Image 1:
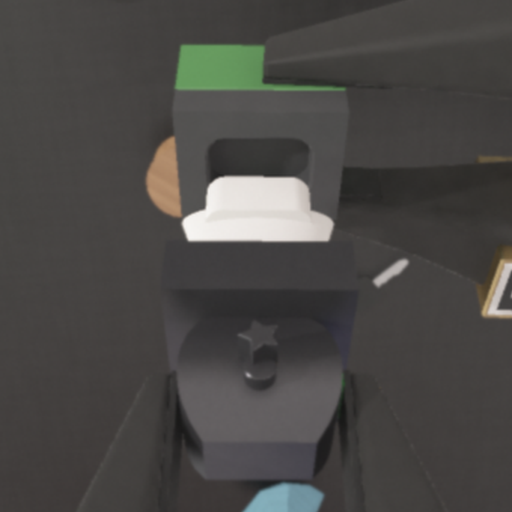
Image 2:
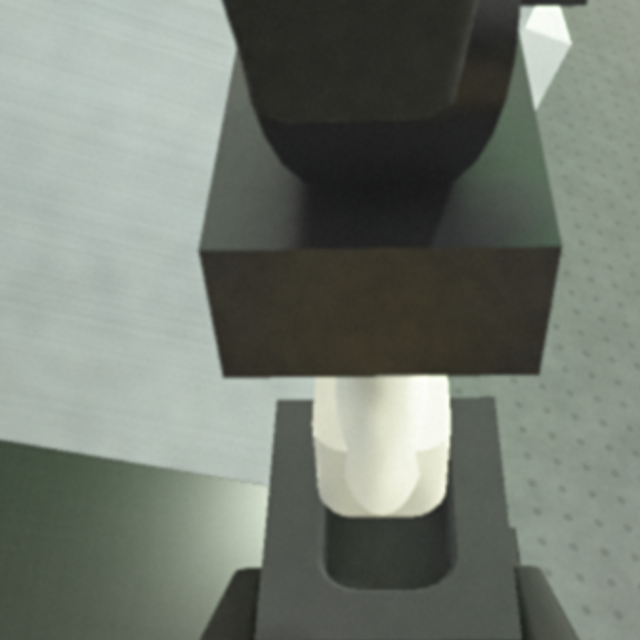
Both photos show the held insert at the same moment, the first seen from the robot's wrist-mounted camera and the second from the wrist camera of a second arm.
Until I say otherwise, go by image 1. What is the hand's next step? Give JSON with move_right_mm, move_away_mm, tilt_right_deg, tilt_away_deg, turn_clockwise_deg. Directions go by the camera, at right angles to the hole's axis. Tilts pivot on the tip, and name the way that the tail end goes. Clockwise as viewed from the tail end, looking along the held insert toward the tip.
{"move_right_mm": 0.3, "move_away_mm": -0.4, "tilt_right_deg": 0, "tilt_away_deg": 0, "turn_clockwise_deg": 0}
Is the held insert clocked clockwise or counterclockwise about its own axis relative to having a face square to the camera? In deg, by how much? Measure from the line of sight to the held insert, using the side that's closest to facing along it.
Clockwise, 1 degree
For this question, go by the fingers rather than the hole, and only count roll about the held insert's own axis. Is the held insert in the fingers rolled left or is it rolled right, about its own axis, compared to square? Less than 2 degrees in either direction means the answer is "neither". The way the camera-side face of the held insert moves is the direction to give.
neither
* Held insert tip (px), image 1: (258,201)
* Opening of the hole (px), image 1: (259,169)
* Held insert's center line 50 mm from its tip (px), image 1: (259,440)
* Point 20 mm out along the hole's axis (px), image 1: (260,241)
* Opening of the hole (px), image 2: (386,507)
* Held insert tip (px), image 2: (381,444)
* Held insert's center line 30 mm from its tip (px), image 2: (379,149)
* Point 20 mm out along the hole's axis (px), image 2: (385,360)
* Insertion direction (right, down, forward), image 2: [0.02, 0.61, 0.79]
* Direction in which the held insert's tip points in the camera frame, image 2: [0.02, 0.61, 0.79]
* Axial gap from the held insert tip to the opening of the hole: 9.1 mm
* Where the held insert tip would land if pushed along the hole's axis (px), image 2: (382,504)
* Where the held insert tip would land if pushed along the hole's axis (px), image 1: (258,170)
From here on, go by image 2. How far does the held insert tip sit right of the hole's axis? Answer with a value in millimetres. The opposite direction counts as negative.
-0.4
